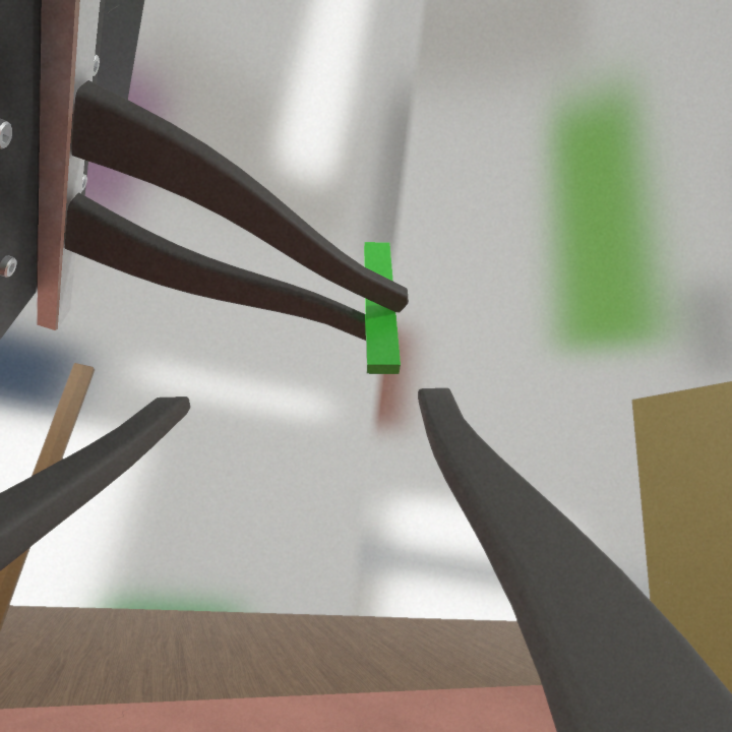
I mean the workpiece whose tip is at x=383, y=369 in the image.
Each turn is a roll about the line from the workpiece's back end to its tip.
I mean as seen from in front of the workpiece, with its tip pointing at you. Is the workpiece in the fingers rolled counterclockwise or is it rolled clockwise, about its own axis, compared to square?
Counterclockwise
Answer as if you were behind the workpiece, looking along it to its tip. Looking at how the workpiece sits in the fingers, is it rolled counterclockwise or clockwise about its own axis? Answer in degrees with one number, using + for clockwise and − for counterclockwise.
+29
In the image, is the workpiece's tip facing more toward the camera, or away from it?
Toward
